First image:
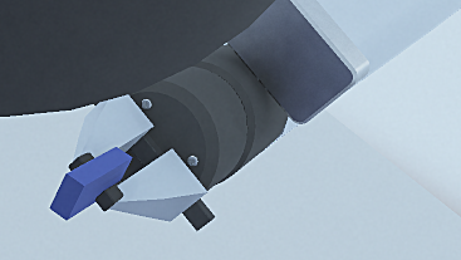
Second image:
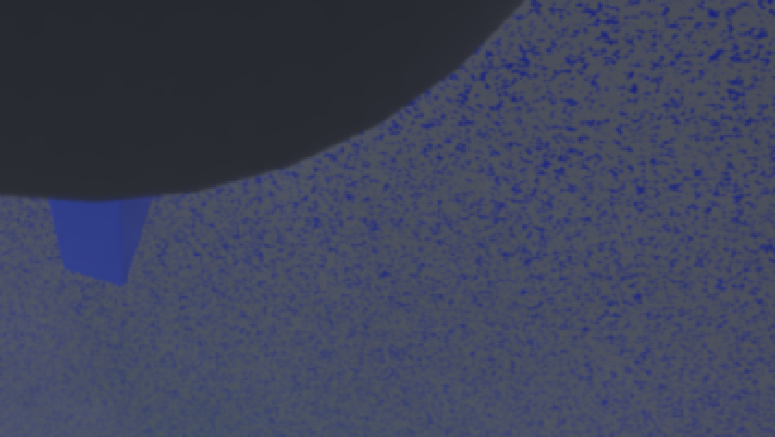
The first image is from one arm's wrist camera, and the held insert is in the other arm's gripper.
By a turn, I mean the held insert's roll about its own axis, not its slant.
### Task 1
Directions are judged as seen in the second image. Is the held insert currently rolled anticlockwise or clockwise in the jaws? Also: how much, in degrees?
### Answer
clockwise, 18 degrees
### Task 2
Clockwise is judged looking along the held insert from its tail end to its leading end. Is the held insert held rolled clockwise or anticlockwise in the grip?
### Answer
clockwise
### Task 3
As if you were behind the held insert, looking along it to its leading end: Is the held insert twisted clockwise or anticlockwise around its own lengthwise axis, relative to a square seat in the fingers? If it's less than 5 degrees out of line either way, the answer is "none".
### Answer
clockwise
